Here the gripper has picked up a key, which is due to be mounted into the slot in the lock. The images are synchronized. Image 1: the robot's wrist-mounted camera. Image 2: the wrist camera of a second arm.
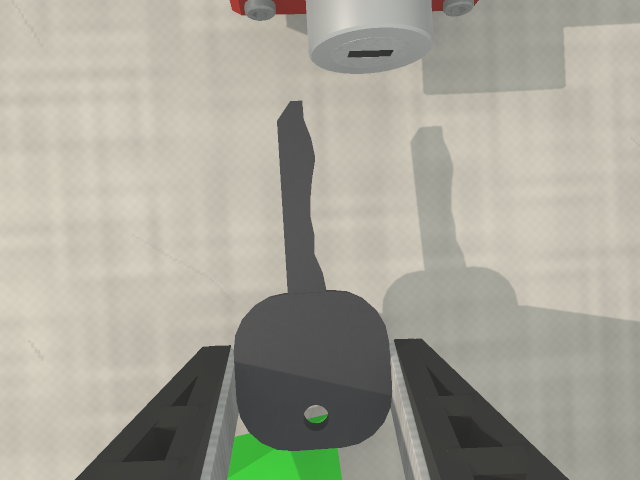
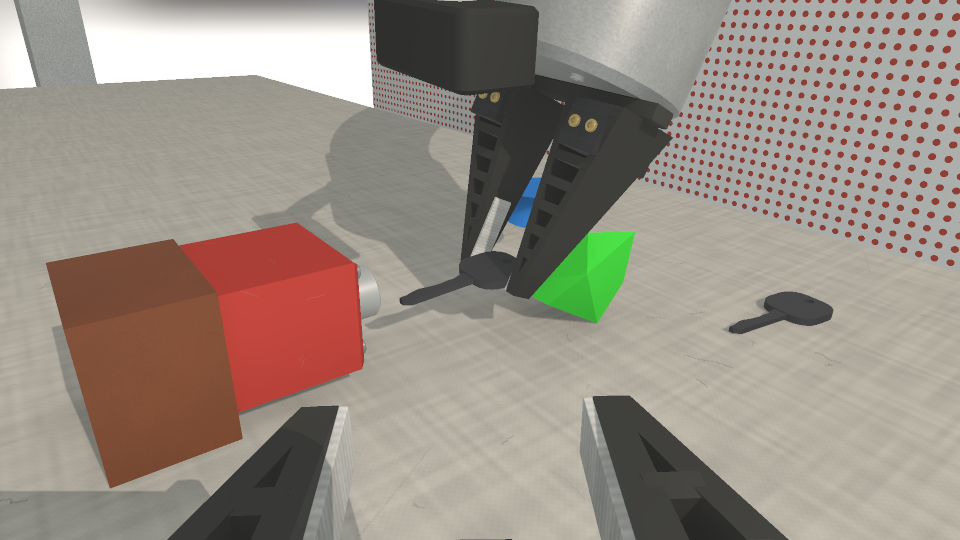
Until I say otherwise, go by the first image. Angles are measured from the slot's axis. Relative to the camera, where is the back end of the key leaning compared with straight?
Toward the camera
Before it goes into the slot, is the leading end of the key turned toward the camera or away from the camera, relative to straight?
away
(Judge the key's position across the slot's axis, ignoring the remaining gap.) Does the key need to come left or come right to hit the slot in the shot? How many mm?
Right, 12.1 mm
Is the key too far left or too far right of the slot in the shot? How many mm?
Left, 12.1 mm
